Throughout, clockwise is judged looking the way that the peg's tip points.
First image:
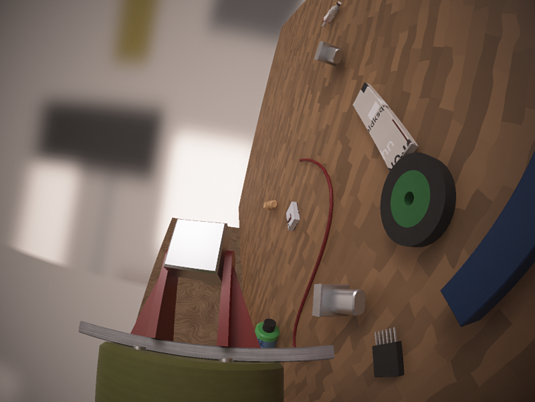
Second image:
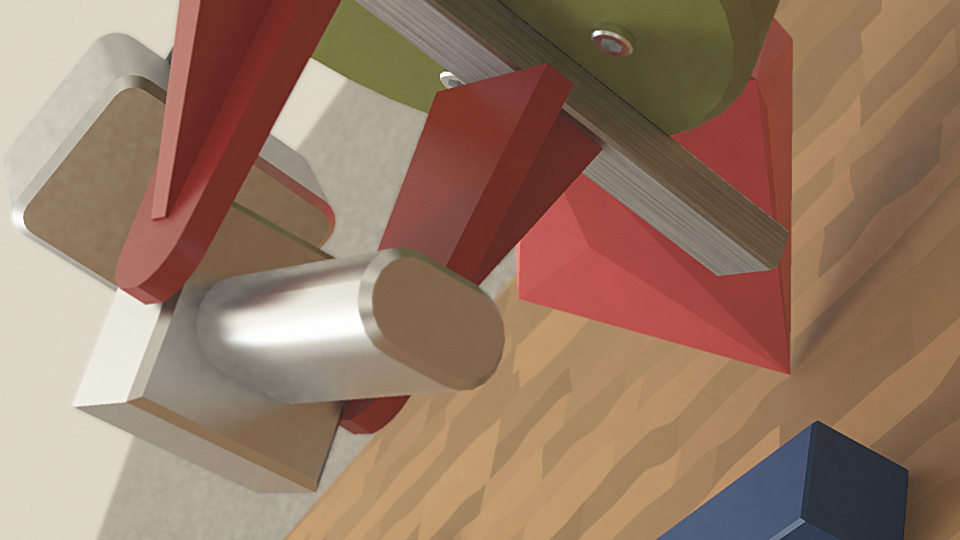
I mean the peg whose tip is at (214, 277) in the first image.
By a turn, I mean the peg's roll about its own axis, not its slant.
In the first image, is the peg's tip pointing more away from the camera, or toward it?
away
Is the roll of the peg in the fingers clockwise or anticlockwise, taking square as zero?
clockwise
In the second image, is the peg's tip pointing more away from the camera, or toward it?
toward
